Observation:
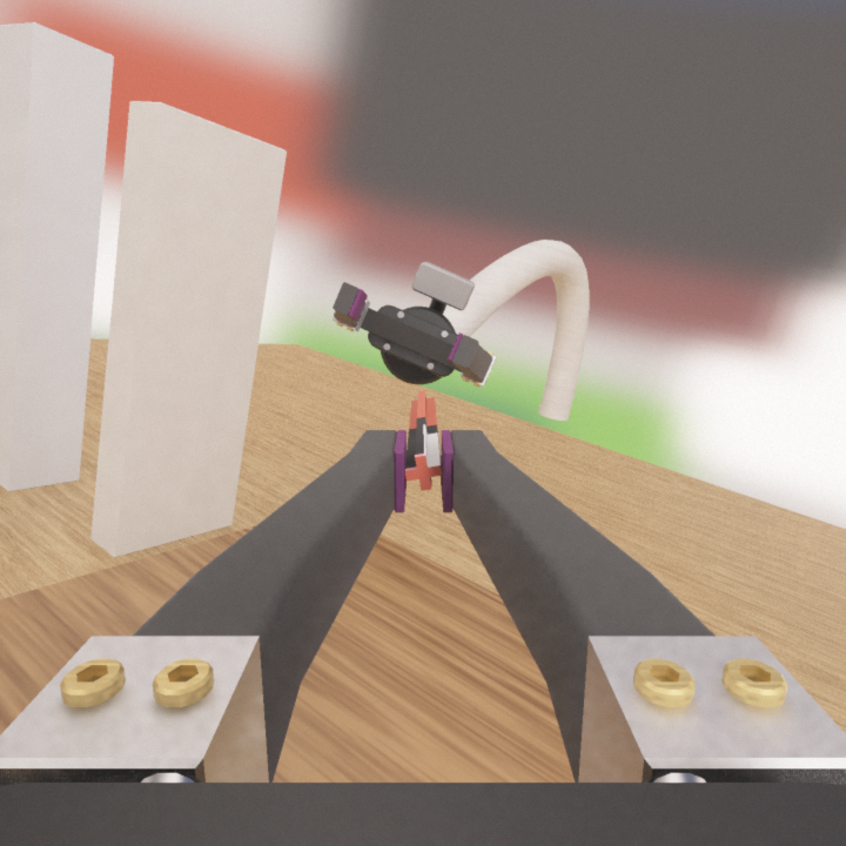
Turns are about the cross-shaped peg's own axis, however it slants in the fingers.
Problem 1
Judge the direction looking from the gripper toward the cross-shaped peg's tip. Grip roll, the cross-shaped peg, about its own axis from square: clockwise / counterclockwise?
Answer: Counterclockwise
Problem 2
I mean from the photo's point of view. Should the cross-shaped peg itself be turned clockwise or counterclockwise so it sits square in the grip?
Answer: Clockwise
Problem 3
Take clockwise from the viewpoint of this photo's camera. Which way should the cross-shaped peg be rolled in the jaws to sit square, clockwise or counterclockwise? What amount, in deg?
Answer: Clockwise, 10°
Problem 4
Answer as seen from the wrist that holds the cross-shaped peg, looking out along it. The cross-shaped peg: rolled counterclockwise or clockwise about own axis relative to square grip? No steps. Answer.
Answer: Counterclockwise
